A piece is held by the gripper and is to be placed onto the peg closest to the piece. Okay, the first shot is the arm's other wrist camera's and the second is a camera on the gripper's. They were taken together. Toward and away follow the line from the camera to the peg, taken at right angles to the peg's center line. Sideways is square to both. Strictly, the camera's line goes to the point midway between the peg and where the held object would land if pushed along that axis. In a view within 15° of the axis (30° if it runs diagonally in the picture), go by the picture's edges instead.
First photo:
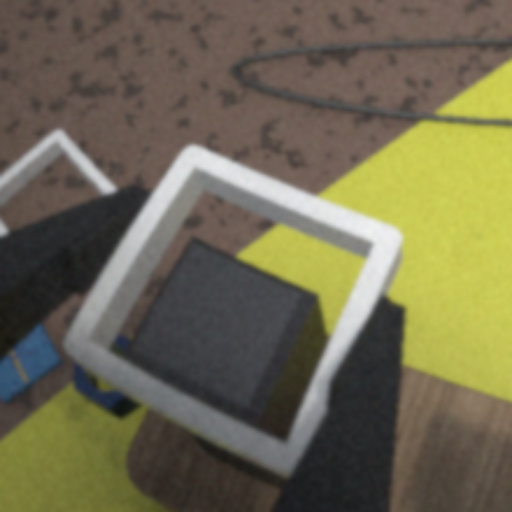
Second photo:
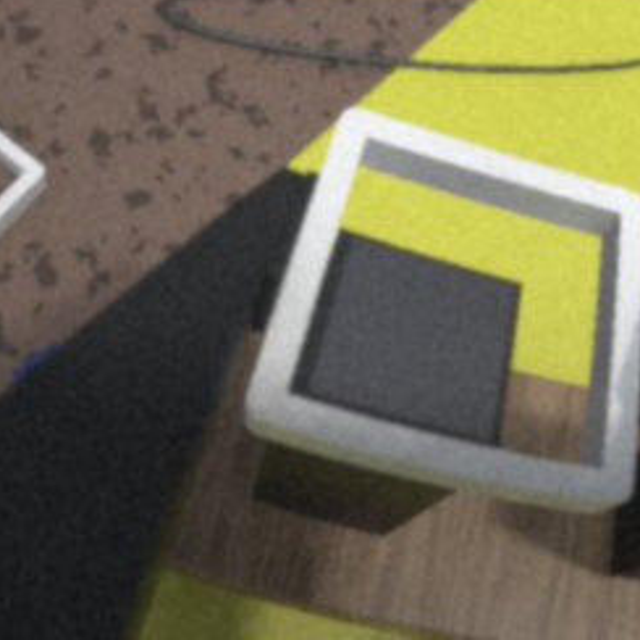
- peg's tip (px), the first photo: (216, 321)
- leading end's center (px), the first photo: (239, 311)
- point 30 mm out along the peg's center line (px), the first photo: (165, 207)
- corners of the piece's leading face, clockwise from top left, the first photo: (197, 166), (406, 253), (310, 487), (77, 365)
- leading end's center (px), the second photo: (459, 319)
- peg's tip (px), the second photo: (418, 335)
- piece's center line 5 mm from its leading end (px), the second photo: (472, 301)
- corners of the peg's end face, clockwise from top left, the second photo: (353, 236), (512, 285), (490, 439), (308, 389)
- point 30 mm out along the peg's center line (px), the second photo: (511, 195)
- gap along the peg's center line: 0.28 cm
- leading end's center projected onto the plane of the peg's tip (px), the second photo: (452, 328)
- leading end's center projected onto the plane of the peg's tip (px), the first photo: (243, 319)
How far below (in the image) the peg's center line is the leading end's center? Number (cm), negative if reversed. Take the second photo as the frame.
-0.15
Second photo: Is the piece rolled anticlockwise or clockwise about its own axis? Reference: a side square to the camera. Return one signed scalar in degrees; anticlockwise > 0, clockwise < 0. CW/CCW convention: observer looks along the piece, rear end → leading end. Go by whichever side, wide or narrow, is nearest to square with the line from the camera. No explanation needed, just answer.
22
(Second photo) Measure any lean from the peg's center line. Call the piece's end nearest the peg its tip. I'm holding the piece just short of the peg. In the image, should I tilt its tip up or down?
Down
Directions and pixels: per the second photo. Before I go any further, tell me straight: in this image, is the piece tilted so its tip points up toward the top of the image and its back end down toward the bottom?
Yes
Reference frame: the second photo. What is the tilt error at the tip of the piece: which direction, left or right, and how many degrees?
Right, 2°
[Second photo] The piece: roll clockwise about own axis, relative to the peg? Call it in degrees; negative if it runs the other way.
0
